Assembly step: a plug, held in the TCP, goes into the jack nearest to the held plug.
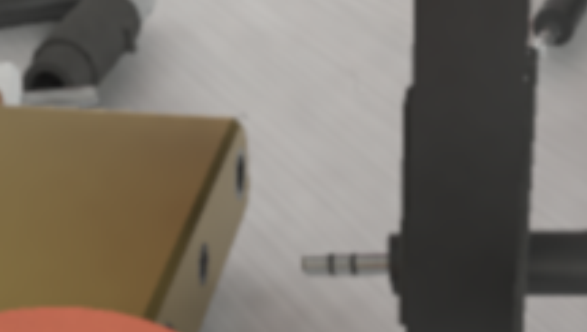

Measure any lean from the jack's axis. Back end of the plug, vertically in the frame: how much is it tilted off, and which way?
5°, up
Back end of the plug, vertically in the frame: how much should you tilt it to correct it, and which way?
5°, down
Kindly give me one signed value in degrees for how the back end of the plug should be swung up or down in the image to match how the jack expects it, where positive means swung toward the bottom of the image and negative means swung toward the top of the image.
+5°
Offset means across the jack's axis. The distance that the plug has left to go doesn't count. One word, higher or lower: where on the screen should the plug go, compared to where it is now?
lower
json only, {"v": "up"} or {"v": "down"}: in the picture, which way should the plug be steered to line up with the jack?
{"v": "down"}
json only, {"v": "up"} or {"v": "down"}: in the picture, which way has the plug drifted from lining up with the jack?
{"v": "up"}
